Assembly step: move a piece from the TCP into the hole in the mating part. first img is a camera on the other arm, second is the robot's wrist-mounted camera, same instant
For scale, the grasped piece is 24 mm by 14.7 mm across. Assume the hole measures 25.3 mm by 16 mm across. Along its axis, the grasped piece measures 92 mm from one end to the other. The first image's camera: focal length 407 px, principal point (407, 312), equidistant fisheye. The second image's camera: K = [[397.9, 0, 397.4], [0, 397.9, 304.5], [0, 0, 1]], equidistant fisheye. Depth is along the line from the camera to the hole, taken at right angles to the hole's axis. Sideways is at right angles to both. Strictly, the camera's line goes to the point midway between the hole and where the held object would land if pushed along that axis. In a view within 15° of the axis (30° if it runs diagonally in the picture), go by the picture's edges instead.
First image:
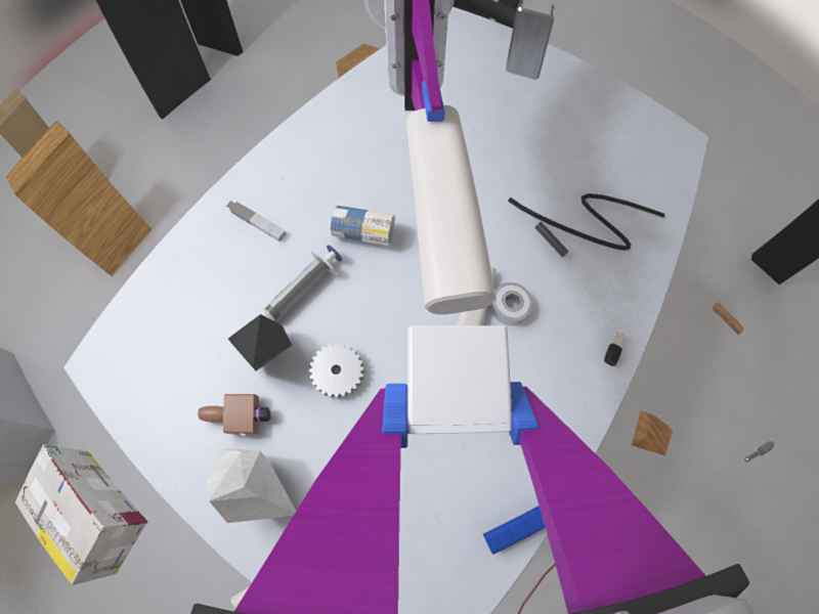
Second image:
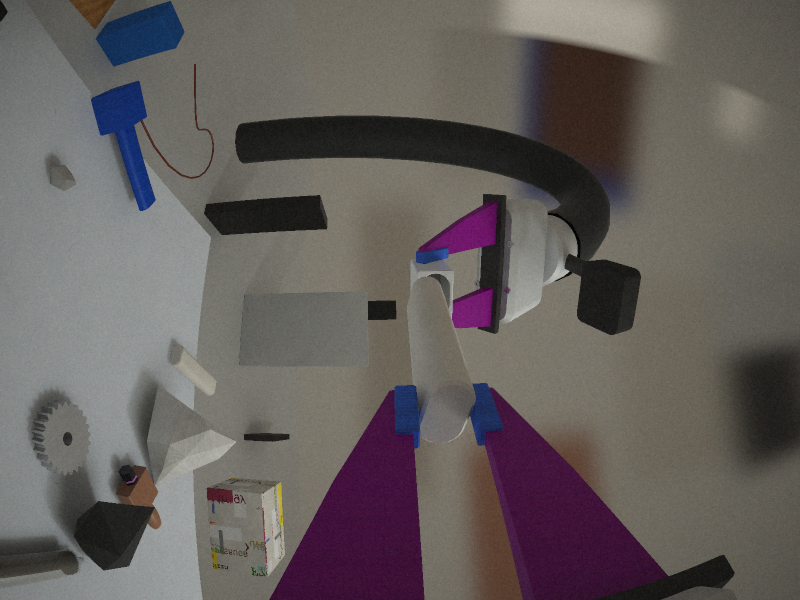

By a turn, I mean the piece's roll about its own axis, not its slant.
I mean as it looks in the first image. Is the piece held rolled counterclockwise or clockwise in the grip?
counterclockwise

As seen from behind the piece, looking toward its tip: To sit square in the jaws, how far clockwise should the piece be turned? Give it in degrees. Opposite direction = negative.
-14

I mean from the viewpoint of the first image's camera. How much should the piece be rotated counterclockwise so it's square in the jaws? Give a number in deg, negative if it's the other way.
-14
